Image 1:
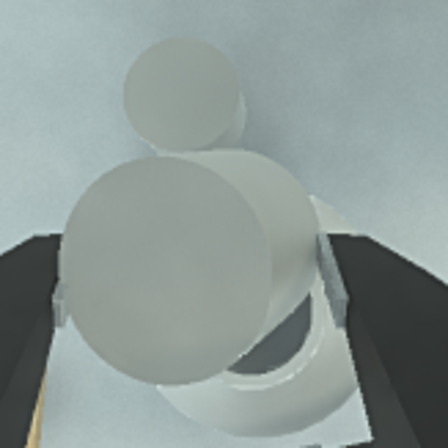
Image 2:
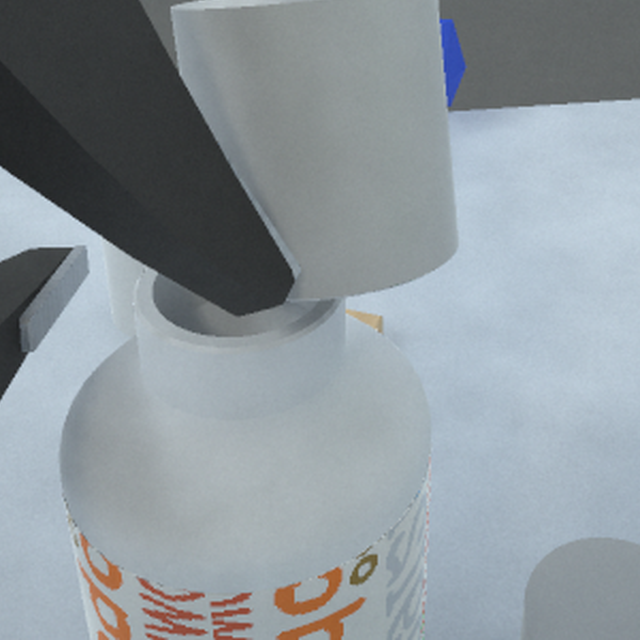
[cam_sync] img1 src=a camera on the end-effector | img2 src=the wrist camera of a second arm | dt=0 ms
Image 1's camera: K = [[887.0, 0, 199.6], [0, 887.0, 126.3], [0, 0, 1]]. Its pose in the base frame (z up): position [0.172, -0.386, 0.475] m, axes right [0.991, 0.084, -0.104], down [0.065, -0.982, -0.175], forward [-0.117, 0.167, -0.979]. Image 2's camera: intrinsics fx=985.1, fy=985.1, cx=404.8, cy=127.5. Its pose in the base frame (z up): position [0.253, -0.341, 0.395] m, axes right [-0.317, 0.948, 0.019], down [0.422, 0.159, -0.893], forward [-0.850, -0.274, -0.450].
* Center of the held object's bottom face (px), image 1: (231, 240)
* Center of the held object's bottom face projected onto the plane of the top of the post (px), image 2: (335, 284)

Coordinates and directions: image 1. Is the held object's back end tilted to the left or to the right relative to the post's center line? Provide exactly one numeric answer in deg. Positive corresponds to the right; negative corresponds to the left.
-13

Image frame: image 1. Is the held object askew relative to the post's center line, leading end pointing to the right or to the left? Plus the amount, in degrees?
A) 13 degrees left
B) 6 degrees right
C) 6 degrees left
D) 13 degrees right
D

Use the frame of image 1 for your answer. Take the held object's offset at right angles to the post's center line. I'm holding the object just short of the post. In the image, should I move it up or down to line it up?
down
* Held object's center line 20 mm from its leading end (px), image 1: (190, 258)
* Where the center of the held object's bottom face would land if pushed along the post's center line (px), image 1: (233, 241)
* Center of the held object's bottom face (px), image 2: (334, 254)
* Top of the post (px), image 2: (240, 282)
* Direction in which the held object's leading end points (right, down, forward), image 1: [0.33, -0.01, 0.94]

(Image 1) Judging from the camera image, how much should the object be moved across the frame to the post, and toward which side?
3 mm toward the right

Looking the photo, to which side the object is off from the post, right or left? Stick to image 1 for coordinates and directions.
Left
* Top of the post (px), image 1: (249, 310)
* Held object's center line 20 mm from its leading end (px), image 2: (316, 92)

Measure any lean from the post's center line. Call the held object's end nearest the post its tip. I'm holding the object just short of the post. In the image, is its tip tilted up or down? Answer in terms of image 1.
Up
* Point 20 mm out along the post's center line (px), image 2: (230, 138)

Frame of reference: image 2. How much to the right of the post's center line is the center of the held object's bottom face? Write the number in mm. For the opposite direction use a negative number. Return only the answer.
12
